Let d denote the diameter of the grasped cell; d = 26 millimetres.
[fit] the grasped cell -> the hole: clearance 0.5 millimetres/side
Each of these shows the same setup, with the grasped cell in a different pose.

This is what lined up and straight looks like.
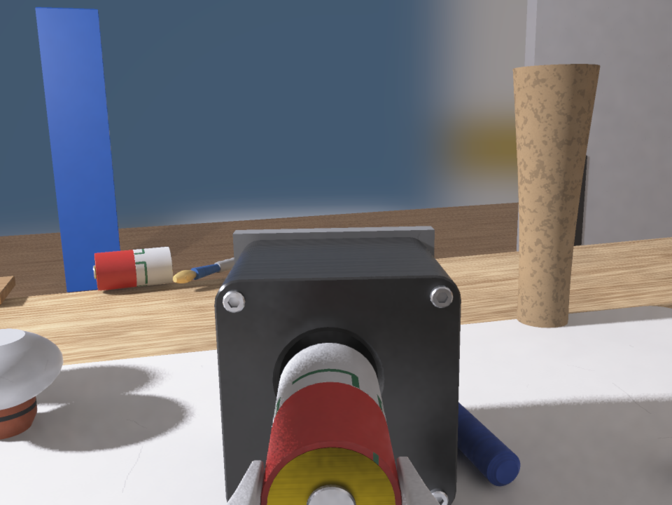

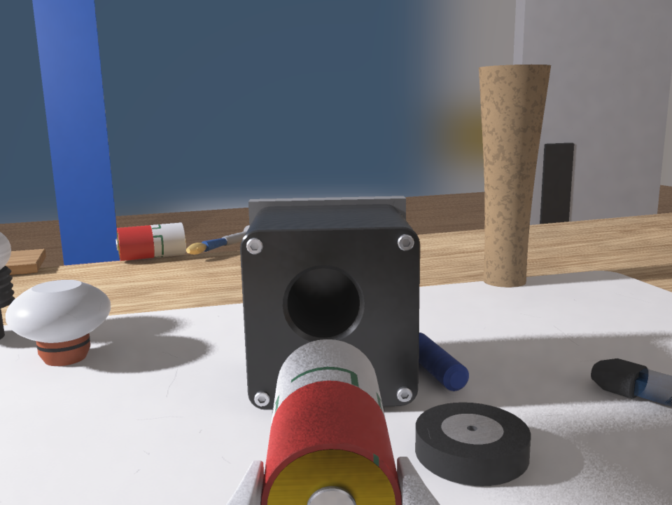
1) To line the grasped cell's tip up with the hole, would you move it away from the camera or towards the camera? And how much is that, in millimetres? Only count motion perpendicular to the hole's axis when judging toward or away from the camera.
0 mm
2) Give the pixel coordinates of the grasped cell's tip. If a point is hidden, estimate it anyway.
(327, 385)
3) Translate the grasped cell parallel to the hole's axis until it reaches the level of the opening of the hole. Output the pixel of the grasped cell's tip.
(324, 304)

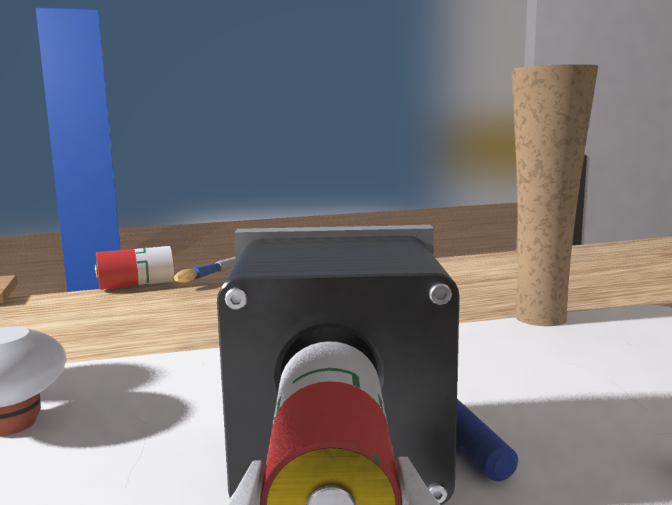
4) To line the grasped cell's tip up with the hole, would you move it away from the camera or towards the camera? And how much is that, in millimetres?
0 mm
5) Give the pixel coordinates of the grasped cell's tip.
(329, 388)
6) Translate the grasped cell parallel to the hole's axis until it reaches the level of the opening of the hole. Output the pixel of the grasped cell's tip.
(329, 374)

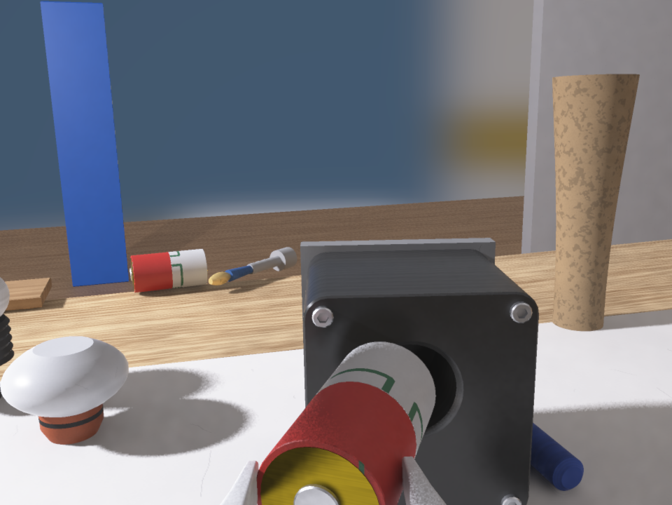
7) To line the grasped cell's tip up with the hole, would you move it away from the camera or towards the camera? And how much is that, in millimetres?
9 mm away
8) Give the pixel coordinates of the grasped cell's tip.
(385, 389)
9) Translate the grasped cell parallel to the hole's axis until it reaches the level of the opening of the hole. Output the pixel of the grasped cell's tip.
(380, 367)

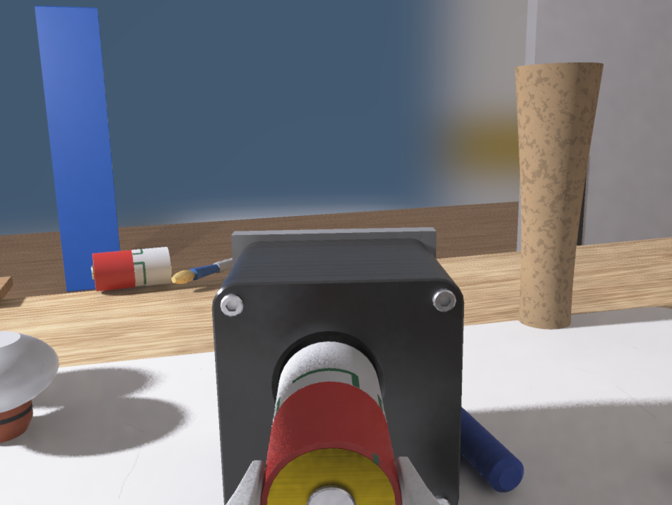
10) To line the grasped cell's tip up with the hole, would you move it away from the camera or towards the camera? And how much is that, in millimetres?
0 mm
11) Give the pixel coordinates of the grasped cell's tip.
(328, 388)
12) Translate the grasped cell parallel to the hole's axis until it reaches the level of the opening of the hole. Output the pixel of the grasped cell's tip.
(328, 384)

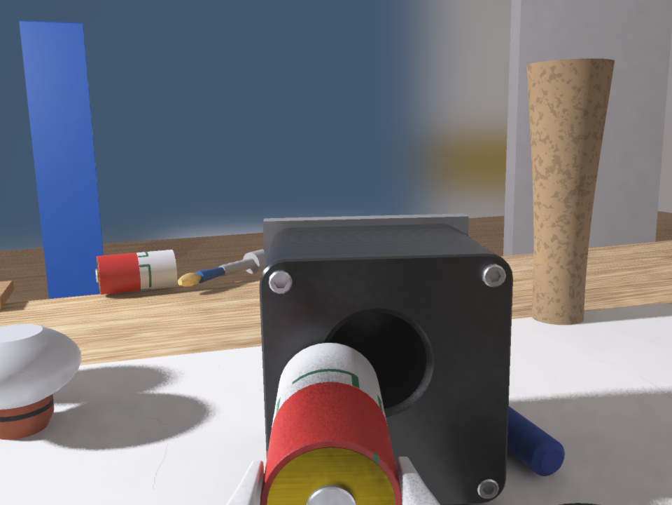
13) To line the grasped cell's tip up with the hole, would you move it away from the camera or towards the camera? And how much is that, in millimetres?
4 mm towards
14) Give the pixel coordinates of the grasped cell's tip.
(328, 389)
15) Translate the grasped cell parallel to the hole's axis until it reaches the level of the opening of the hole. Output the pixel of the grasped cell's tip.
(328, 388)

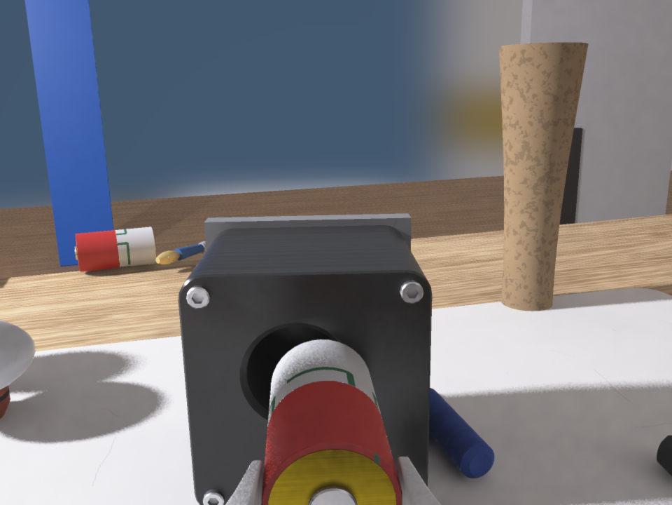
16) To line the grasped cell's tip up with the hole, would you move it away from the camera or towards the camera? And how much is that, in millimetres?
1 mm towards
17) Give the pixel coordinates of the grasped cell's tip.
(321, 386)
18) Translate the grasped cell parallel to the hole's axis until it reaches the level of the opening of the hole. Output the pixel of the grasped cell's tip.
(321, 380)
